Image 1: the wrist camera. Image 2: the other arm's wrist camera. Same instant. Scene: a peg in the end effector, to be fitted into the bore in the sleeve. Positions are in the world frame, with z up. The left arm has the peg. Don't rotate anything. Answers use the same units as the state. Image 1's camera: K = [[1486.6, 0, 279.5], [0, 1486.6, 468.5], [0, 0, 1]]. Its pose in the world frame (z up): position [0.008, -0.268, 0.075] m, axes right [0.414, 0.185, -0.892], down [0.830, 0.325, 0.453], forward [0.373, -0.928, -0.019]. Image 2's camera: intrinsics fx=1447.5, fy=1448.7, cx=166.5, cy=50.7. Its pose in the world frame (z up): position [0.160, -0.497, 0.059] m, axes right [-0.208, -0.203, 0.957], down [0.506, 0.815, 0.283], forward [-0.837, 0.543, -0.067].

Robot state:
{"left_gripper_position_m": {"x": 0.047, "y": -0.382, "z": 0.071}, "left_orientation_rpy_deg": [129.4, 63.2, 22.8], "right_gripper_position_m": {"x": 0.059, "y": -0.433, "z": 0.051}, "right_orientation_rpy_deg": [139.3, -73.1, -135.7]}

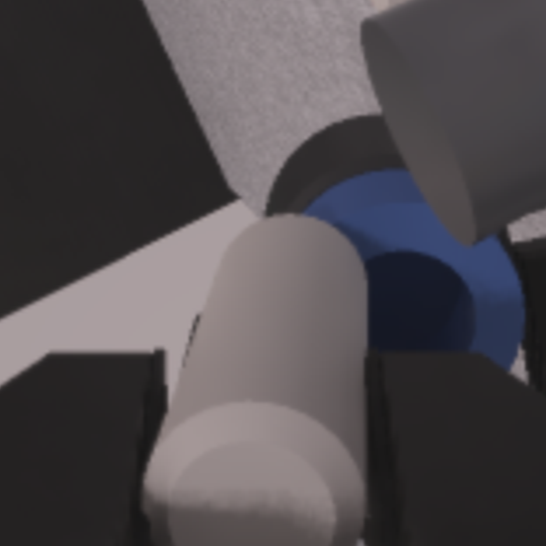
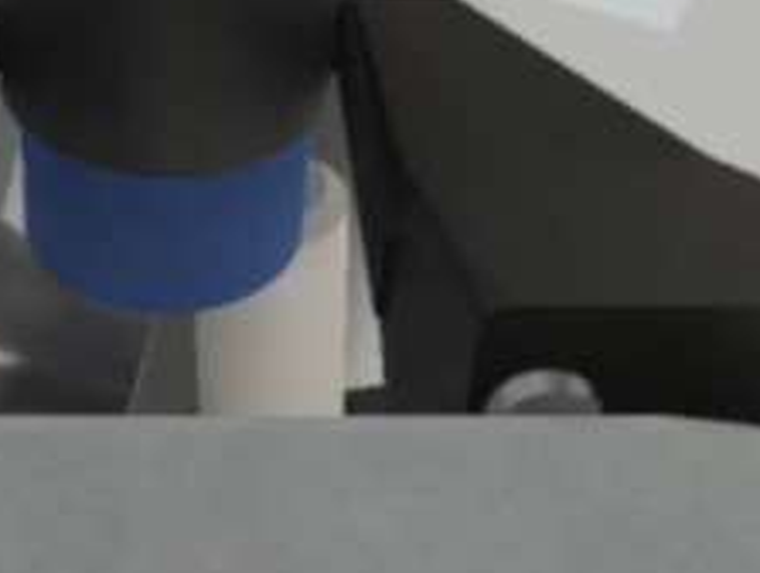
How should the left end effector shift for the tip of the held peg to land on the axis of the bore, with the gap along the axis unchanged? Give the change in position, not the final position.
{"x": 0.009, "y": 0.002, "z": -0.008}
